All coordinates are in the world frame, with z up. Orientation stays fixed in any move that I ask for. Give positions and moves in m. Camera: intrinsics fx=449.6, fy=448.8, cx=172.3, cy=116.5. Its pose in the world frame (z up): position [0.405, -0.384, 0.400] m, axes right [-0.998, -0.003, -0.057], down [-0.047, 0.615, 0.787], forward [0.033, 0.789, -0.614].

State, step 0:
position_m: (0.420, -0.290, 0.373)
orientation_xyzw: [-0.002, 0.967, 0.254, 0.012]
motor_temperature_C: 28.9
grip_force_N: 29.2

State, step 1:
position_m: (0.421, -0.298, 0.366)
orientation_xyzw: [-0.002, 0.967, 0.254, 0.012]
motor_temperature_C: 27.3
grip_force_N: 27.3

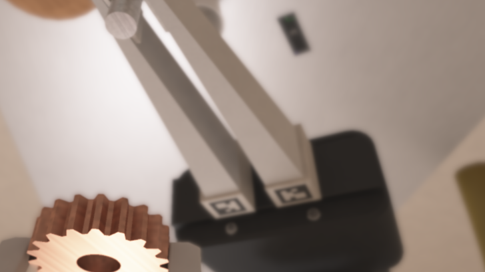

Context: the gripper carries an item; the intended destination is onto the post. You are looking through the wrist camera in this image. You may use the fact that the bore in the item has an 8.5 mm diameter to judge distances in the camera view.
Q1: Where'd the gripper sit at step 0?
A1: (0.420, -0.290, 0.373)
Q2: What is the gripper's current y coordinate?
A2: -0.298 m
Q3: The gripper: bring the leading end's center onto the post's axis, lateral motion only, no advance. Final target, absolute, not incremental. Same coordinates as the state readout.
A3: (0.422, -0.320, 0.364)
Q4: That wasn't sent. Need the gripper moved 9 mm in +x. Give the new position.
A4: (0.430, -0.298, 0.366)
